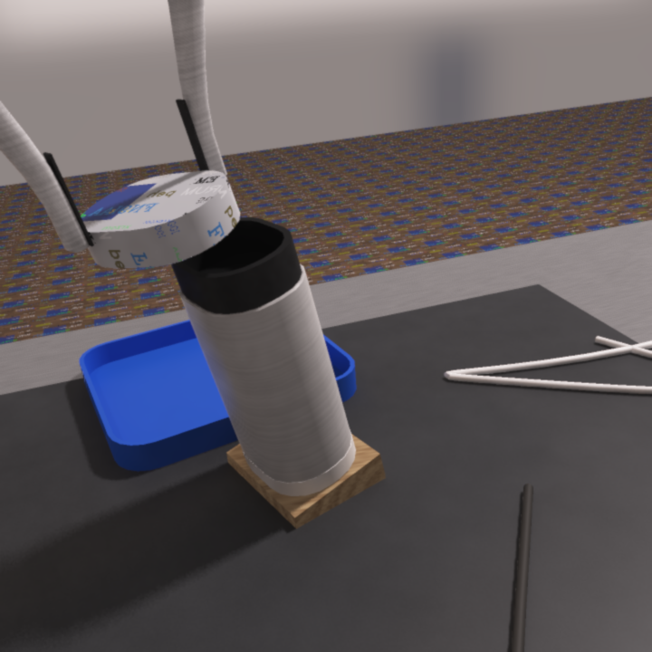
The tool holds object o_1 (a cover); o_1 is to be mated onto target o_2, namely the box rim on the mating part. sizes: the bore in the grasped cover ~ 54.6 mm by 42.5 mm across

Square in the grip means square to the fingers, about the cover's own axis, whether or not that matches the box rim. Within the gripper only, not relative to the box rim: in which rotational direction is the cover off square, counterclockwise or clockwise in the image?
Counterclockwise
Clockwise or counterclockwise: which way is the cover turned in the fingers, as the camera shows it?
counterclockwise
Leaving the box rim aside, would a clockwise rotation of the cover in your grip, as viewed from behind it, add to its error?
No
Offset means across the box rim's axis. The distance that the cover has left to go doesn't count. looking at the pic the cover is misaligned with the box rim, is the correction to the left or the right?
to the right
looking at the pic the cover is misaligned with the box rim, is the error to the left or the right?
to the left
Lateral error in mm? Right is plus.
-20.2 mm
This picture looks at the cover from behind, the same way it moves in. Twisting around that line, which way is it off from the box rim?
Counterclockwise.
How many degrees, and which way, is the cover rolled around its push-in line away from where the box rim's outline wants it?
28.9° counterclockwise.
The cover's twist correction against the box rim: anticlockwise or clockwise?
The twist correction is clockwise.
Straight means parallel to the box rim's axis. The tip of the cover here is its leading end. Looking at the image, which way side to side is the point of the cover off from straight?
Right
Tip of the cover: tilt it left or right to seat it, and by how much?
Left by 2.4°
